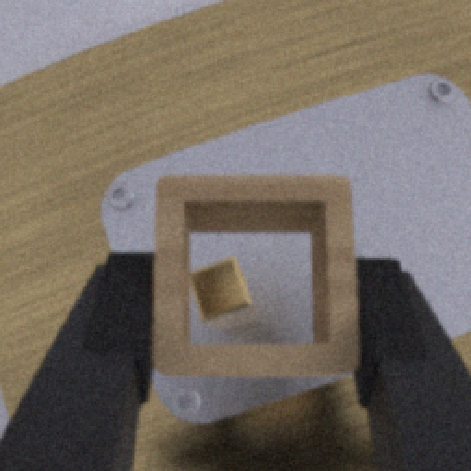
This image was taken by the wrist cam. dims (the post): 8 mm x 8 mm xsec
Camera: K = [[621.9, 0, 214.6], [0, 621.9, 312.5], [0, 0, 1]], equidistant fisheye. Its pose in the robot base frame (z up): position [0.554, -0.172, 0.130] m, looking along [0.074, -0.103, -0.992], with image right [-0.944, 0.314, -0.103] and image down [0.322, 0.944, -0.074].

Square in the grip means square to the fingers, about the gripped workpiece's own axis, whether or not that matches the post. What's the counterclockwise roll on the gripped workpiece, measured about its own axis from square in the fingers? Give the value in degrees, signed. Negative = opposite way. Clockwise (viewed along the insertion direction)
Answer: 1
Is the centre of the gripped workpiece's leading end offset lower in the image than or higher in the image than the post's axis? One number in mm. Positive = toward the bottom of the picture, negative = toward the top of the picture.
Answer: 2
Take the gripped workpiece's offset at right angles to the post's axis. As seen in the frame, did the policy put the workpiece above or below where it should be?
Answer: Below
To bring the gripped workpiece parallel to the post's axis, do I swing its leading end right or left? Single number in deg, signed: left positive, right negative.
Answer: -5
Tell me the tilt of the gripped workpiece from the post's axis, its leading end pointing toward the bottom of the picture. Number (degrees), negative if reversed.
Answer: 4
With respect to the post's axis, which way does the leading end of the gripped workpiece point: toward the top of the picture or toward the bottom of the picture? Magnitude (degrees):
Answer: Down, 4°
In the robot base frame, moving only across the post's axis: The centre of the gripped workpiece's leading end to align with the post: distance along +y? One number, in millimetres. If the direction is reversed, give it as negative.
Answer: -3
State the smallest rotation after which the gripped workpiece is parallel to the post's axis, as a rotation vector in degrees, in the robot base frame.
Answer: [-2, 6, 0]
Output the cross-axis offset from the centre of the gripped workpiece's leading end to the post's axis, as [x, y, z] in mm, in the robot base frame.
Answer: [4.6, -3.4, 0.0]
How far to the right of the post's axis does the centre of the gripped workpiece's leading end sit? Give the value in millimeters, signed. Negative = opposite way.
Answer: 5
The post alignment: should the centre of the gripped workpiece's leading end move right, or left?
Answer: Left
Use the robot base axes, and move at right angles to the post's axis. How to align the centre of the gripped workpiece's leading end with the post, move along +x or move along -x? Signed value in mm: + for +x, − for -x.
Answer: 5
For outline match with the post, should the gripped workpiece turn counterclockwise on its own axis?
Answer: Yes
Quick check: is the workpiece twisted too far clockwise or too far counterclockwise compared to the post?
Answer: clockwise
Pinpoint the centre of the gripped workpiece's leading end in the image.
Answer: (251, 291)
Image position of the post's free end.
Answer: (218, 288)
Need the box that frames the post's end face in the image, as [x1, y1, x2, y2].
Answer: [190, 260, 246, 316]
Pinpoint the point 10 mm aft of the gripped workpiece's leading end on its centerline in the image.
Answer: (254, 276)
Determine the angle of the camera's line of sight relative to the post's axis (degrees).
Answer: 9°
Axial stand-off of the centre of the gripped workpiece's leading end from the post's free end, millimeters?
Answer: Unclear when looking along the axis: about 4 to 15 mm. A look from the side would help.
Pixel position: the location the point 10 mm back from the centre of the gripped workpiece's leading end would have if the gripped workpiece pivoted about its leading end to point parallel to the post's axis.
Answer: (247, 282)
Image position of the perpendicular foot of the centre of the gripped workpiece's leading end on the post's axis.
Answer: (209, 278)
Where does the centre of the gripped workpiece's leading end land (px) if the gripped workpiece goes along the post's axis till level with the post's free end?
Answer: (254, 300)
